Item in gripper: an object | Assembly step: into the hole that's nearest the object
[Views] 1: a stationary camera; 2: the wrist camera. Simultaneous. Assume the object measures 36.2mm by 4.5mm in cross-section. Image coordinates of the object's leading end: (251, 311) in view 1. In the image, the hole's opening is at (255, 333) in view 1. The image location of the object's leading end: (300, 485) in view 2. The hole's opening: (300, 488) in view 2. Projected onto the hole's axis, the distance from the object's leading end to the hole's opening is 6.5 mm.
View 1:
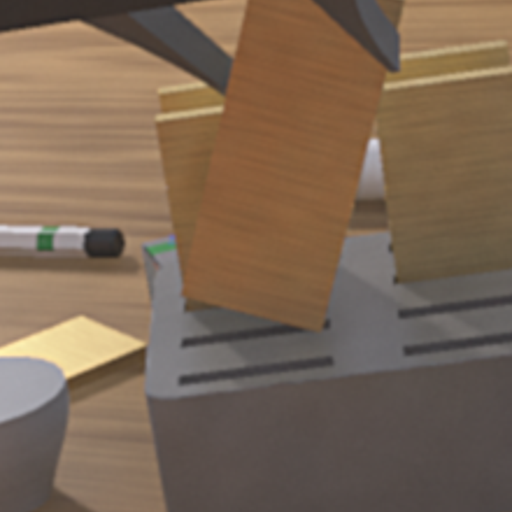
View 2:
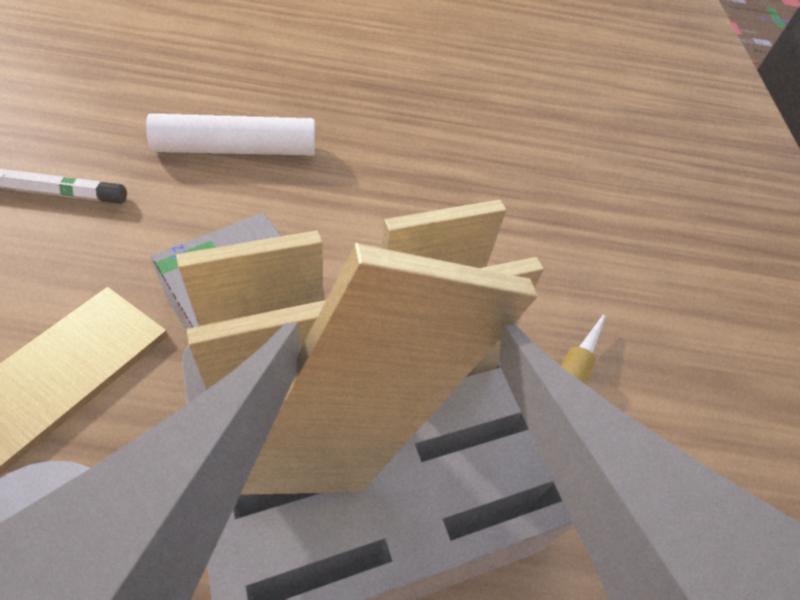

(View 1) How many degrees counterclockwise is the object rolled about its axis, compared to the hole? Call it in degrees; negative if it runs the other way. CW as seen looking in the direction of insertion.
-9
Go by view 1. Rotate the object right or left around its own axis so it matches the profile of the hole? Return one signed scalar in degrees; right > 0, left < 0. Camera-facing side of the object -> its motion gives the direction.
9
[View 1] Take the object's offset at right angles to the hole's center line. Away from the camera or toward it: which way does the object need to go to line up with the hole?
away
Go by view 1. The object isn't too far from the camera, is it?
No, it isn't.
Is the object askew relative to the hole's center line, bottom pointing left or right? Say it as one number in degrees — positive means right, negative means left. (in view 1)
-21
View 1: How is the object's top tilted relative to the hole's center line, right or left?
right
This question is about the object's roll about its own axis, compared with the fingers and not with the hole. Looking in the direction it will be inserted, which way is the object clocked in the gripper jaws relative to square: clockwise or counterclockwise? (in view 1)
Counterclockwise
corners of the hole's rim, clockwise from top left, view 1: (181, 338), (330, 318), (331, 328), (180, 348)
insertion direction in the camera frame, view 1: [0.14, 0.90, 0.41]
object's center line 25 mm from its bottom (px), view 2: (331, 442)
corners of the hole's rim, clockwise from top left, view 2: (231, 497), (361, 459), (367, 479), (234, 519)
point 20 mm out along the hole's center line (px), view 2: (297, 462)
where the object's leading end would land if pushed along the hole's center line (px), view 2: (301, 493)
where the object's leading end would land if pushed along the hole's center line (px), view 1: (255, 335)
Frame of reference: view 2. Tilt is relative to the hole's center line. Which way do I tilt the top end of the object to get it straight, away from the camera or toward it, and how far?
Toward the camera, 3 degrees
